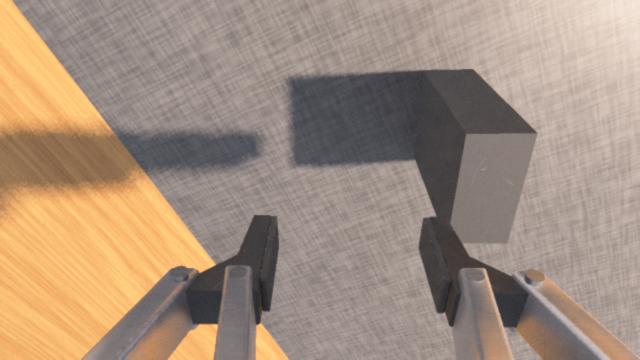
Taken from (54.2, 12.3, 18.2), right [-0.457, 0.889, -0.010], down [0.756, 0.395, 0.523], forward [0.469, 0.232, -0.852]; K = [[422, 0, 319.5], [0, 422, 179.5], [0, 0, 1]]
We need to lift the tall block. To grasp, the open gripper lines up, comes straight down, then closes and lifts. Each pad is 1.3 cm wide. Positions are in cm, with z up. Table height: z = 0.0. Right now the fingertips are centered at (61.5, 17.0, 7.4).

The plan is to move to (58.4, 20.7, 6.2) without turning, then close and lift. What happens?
It's held firmly, and lifts cleanly.

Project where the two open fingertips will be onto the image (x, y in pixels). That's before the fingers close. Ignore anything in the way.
(419, 185) and (557, 186)
